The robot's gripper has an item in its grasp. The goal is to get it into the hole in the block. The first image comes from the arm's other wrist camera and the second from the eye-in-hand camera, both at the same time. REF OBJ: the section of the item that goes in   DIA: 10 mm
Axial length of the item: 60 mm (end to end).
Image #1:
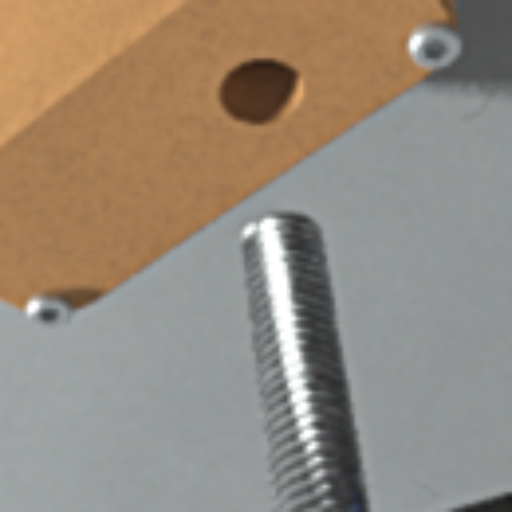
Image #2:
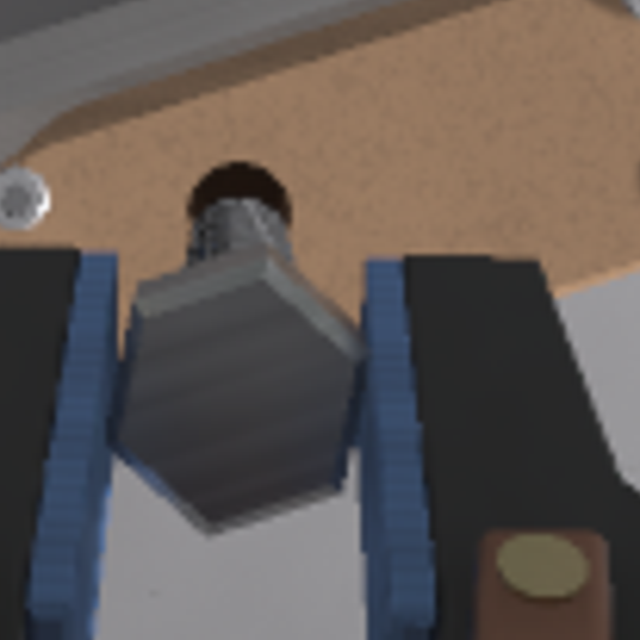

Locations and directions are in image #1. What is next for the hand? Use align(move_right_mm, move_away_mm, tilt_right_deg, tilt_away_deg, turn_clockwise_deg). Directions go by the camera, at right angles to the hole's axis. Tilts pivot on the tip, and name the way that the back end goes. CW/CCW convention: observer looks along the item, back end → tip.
align(0.0, -0.6, 0, 0, 0)

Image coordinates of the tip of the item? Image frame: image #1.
(282, 238)

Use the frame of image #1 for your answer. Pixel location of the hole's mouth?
(261, 92)

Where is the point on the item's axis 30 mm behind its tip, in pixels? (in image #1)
(311, 437)

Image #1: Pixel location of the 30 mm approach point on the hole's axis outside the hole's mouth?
(283, 249)

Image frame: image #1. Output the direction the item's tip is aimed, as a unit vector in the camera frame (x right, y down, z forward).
[-0.14, -0.73, 0.67]

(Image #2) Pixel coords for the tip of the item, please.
(239, 248)

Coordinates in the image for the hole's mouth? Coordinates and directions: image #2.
(238, 214)

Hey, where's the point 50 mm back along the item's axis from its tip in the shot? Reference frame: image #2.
(237, 365)

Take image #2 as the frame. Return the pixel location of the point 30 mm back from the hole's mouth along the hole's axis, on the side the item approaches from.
(237, 259)

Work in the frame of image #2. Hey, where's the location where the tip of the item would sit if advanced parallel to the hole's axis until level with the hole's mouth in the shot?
(240, 209)

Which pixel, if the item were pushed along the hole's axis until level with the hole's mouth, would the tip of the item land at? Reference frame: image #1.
(261, 95)
